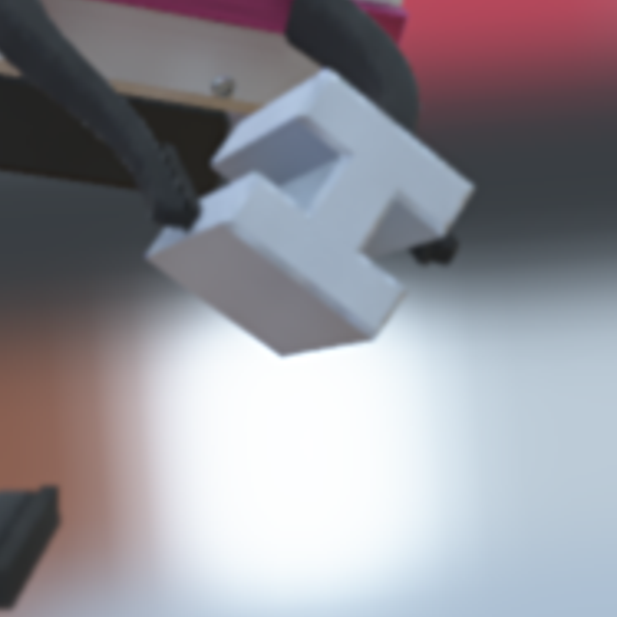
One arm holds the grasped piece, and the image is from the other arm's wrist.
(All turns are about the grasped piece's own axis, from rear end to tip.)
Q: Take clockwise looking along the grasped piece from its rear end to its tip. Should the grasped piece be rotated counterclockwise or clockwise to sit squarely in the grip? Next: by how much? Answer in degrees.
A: clockwise, 30.2°
